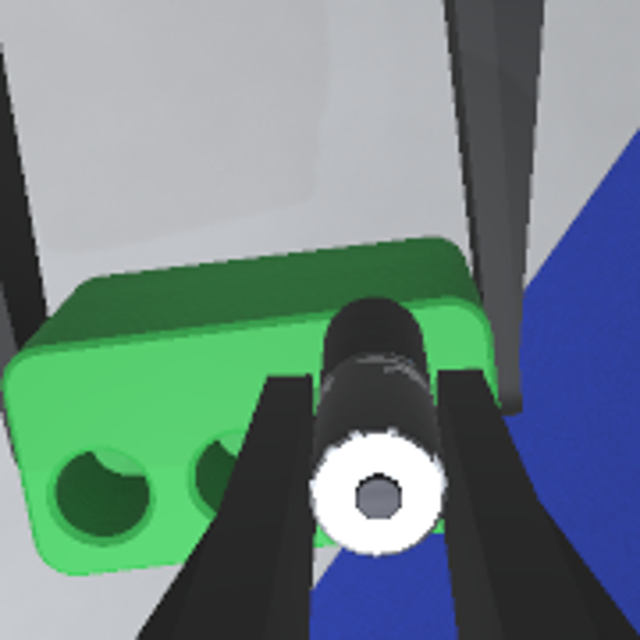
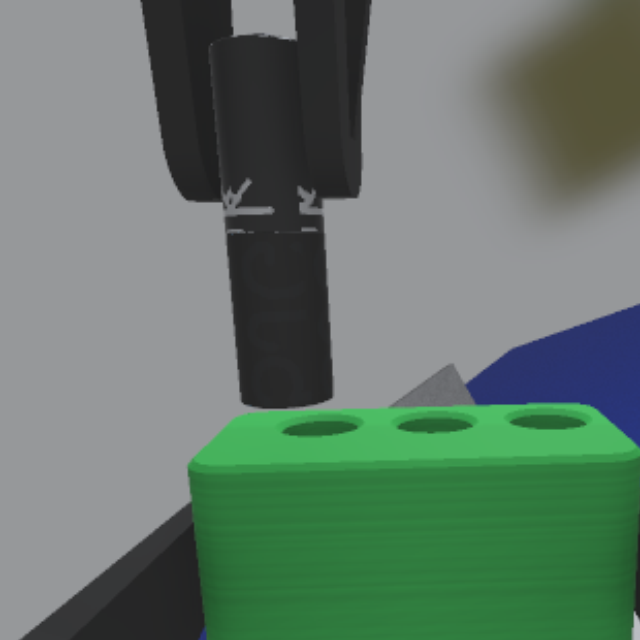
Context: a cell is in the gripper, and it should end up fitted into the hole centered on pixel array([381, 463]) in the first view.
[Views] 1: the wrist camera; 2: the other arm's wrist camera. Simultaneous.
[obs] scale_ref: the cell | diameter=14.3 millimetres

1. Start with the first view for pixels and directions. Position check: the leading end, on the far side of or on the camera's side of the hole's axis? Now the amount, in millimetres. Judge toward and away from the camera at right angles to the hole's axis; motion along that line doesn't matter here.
23 mm to the camera's side
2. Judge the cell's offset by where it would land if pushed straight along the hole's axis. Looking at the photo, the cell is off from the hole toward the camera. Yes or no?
Yes
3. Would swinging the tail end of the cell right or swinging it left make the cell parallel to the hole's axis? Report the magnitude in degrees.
0°
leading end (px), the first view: [373, 343]
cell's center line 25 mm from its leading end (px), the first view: [375, 406]
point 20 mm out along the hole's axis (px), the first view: [383, 521]
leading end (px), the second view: [288, 399]
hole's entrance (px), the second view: [320, 424]
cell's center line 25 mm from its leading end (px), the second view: [275, 234]
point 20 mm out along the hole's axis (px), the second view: [313, 320]
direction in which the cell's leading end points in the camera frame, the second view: [0.02, 0.97, 0.24]
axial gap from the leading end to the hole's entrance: 10 mm
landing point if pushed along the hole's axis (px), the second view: [292, 460]
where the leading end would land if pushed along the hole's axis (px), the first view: [373, 323]
